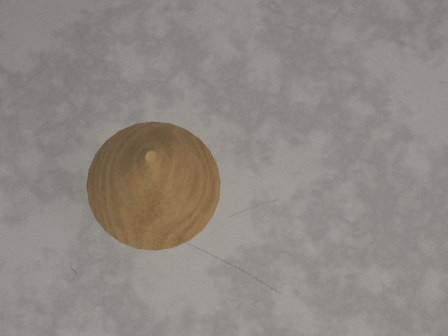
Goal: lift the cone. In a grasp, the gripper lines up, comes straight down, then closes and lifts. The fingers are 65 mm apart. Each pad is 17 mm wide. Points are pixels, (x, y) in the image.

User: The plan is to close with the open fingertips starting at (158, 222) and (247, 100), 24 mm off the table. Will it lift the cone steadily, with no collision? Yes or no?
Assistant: No
